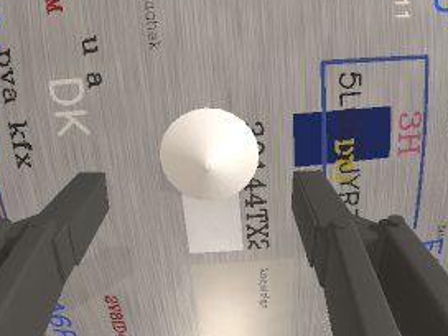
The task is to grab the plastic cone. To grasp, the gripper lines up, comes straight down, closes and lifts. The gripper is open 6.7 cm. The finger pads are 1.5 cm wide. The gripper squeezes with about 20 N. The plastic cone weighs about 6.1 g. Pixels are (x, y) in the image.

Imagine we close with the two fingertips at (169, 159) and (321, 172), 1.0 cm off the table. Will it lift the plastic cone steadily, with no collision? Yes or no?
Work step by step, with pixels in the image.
Way in: clear.
The fingers overlap it by 0.2 cm from their tips.
They meet a corner or a slope.
That's too steep for friction to hold.
Answer: No
